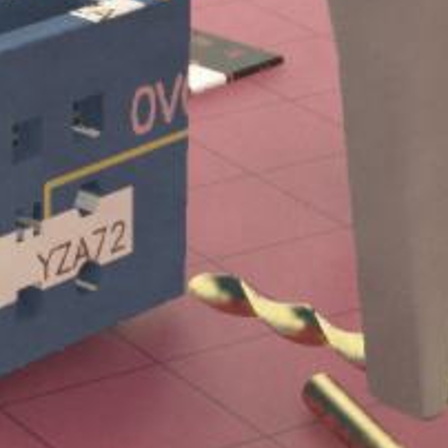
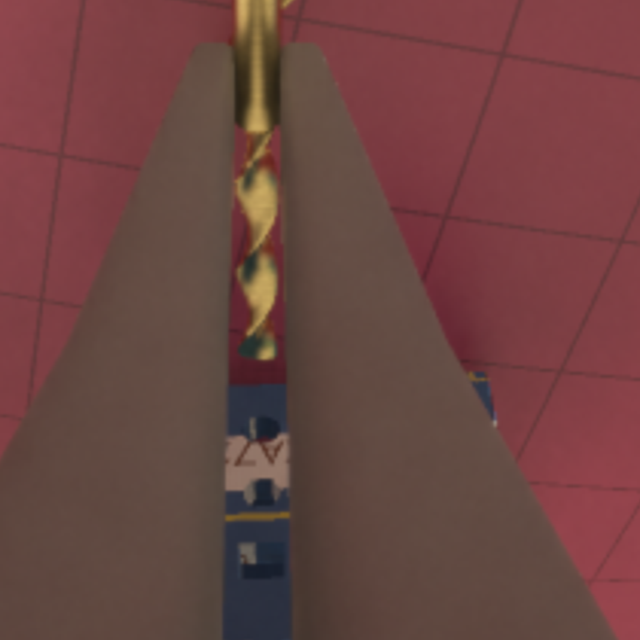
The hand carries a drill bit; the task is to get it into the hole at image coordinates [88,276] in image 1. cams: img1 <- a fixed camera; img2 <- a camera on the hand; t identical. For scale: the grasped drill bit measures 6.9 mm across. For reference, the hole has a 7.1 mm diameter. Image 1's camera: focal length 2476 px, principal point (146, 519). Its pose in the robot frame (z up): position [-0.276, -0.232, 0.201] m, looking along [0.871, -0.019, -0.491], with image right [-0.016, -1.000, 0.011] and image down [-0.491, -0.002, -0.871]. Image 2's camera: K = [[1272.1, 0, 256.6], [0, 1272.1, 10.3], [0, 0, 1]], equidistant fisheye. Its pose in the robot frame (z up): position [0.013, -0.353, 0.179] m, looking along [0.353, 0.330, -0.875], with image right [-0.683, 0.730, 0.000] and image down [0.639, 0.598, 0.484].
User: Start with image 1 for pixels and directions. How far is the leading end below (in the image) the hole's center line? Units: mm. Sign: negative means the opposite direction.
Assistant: -6.3
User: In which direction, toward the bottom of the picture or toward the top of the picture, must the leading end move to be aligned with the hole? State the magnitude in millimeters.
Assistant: 6.3 mm down
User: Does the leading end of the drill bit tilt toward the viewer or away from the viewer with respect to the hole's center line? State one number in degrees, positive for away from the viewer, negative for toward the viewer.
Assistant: 3
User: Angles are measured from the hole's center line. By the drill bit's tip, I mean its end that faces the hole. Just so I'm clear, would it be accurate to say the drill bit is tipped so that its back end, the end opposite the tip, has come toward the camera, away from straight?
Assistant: Yes
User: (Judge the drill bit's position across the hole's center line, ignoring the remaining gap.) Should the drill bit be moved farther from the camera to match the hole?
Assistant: Yes
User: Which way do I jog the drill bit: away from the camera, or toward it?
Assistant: away
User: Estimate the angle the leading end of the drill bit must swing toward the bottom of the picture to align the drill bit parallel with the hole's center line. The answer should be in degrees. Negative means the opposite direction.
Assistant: 1
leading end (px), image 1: (201, 282)
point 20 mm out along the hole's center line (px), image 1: (169, 308)
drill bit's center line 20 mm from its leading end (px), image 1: (284, 316)
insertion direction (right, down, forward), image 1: [-0.74, -0.34, 0.58]
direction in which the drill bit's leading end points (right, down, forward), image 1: [-0.69, -0.35, 0.63]
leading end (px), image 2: (257, 352)
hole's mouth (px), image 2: (261, 430)
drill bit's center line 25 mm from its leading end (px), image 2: (257, 240)
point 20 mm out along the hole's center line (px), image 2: (254, 355)
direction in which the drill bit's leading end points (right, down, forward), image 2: [0.00, 0.87, 0.49]
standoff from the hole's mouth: 28.3 mm
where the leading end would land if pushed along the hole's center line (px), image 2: (266, 461)
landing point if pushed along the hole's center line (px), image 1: (85, 238)
